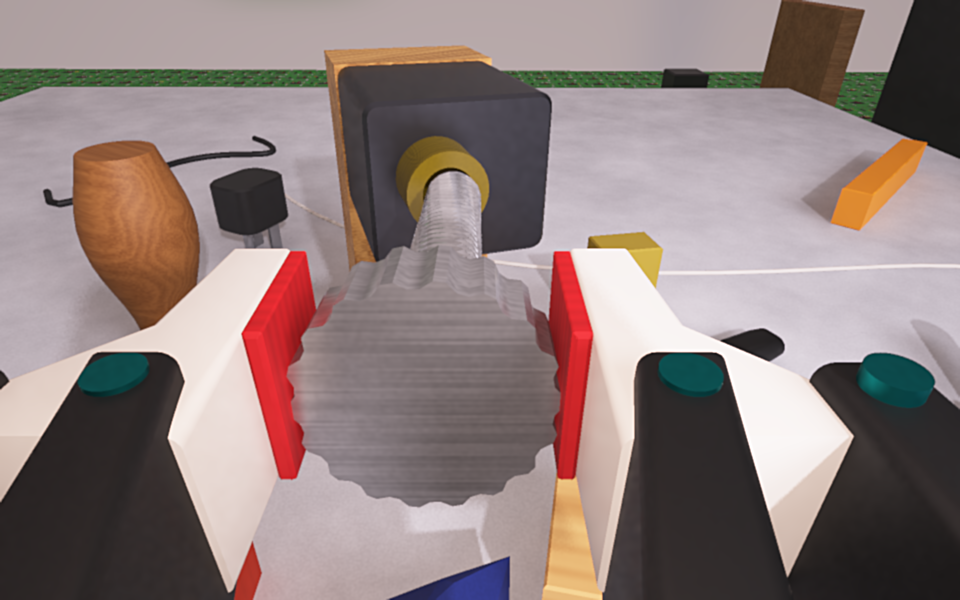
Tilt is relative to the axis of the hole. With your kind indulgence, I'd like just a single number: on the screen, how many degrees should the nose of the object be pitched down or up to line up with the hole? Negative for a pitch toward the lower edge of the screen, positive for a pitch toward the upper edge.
+4°

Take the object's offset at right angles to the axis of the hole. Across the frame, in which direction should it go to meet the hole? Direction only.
right

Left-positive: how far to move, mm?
-2 mm

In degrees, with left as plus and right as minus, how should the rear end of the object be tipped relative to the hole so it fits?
-18°

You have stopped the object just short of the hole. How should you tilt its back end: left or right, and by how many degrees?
Right, 18°

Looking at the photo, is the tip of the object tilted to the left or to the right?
To the right.

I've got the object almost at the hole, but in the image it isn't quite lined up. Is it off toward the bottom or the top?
top

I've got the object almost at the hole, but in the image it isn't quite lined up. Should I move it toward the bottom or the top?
bottom

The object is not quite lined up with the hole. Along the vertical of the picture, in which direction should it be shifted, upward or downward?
Downward
